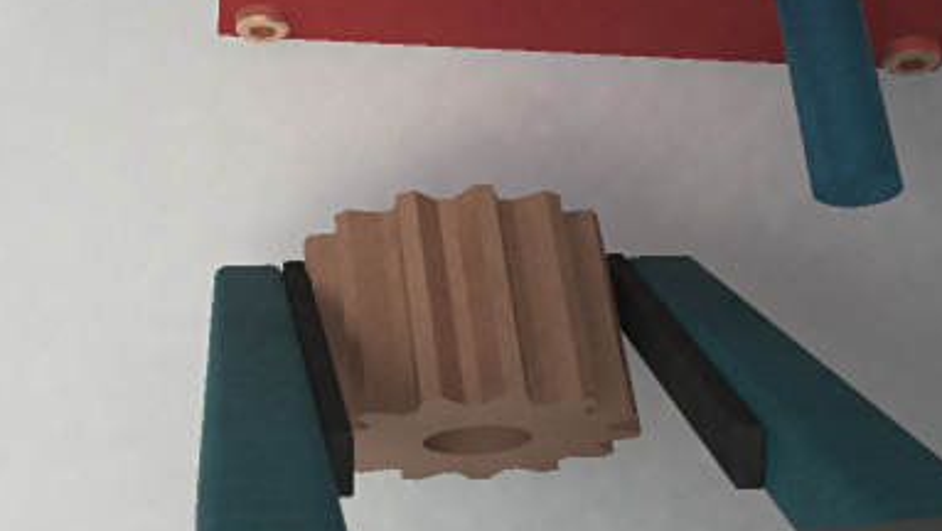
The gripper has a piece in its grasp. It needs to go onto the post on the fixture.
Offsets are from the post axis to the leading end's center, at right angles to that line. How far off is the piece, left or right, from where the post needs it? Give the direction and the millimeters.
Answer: 40 mm left
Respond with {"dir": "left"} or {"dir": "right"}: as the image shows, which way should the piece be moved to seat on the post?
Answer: {"dir": "right"}
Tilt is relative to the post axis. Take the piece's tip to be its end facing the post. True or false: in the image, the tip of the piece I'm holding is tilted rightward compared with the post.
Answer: False
